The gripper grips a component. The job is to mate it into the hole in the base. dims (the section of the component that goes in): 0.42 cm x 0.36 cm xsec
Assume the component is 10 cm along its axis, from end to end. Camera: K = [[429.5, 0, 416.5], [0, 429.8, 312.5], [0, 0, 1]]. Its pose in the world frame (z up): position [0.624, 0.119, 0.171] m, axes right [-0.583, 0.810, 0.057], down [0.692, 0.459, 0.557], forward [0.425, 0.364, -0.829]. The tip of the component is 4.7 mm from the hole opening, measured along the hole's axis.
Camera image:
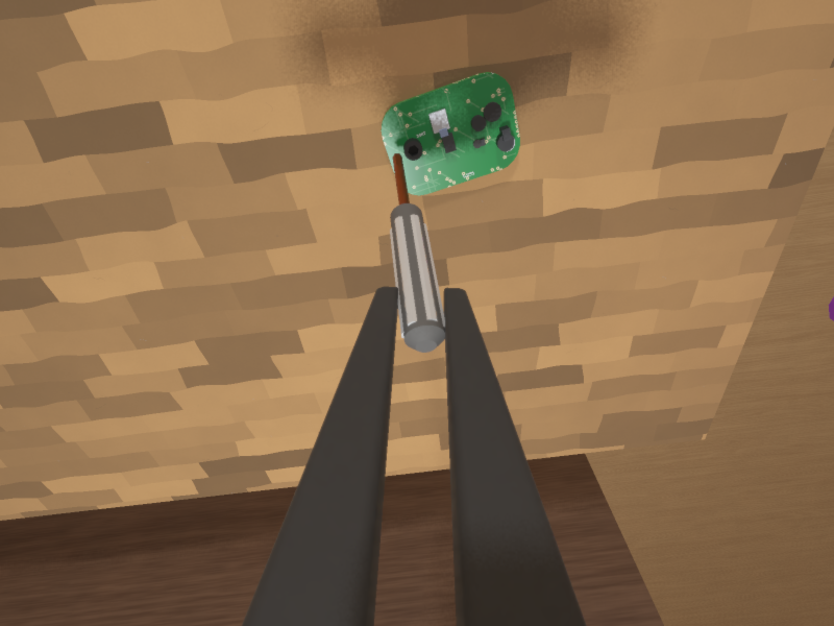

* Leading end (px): [397, 156]
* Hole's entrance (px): [413, 150]
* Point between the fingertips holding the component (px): [421, 294]
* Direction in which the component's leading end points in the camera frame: [-0.11, -0.77, 0.63]
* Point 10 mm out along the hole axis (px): [414, 156]
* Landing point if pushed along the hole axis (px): [397, 154]

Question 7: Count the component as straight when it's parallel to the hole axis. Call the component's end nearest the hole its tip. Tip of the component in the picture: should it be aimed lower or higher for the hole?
lower

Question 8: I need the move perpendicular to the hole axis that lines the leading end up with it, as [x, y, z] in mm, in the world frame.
[-5.2, 5.2, 0.0]

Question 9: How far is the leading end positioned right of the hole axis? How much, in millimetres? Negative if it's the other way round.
-7

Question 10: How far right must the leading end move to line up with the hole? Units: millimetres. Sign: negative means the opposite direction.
+7

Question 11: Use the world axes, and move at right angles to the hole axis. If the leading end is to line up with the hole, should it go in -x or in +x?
-x

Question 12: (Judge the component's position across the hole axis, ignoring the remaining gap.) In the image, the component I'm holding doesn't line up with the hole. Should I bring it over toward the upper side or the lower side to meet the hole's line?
upper

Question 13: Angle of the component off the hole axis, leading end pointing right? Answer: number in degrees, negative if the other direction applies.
-3

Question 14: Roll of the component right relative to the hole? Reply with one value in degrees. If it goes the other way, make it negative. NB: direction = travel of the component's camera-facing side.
+18

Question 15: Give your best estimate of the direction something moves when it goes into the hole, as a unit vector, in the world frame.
[0.00, 0.00, -1.00]
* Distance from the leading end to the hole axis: 7 mm
